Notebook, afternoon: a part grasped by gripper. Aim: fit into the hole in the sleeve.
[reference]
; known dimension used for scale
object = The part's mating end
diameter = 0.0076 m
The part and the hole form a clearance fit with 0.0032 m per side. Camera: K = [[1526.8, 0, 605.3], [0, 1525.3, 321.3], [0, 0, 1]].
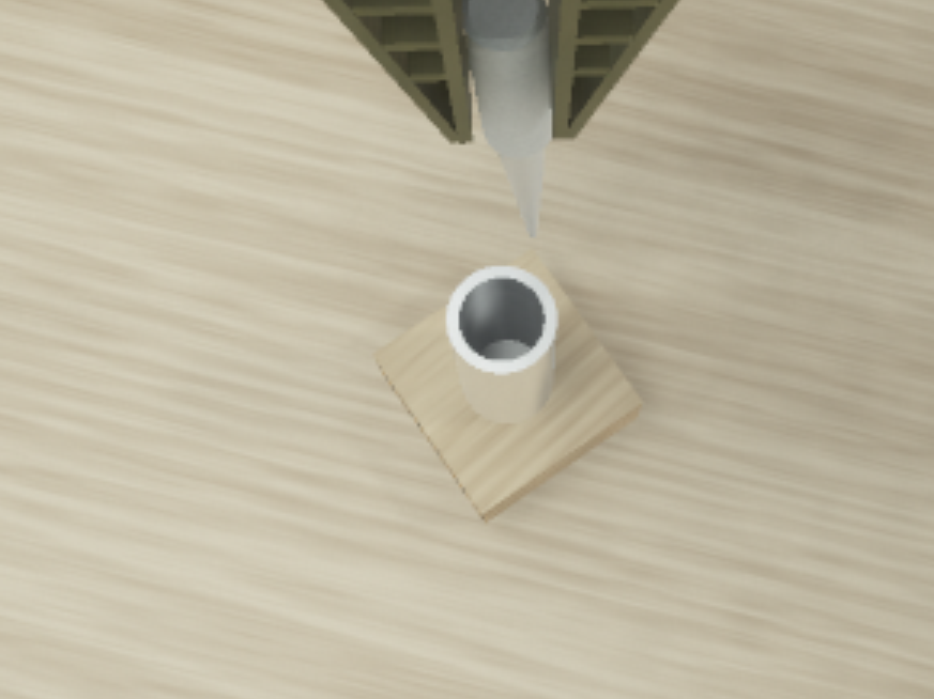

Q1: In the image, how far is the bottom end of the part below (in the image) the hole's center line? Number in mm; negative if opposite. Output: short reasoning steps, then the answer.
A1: Leading end at (533, 233), hole at (501, 319)
Gap along the axis ≈ 1.8 mm
Pushed straight in, it lands at (533, 236)
Its miss has a component of 83.2 px toward the top of the picture
Scale that way ≈ 5.91 px/mm
Offset = 83.2 / 5.91 = 14.1 mm
Answer: -14.1

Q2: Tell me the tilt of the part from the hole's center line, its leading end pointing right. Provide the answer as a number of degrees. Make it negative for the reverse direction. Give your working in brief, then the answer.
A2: Leading end at (533, 233)
50 mm back along its center line: (518, 121)
If it were straight, that would be at (532, 126)
The difference has a component of 14.1 px left
At about 7.6 px/mm, that's 14.1 / 7.6 = 1.9 mm
Its rear end leans asin(1.9 / 50) = 2° that way, so its leading end points right
Answer: 2

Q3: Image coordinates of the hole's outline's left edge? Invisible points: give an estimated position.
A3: (458, 318)

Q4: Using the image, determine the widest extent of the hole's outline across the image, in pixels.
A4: 87 px

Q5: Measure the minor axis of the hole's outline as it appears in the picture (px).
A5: 83 px

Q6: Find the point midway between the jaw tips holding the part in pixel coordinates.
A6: (510, 85)

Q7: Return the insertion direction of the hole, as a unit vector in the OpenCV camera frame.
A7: [-0.04, 0.23, 0.97]

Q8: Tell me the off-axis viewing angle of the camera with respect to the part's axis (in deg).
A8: 17°

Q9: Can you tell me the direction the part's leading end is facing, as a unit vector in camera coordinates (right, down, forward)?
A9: [-0.01, 0.24, 0.97]
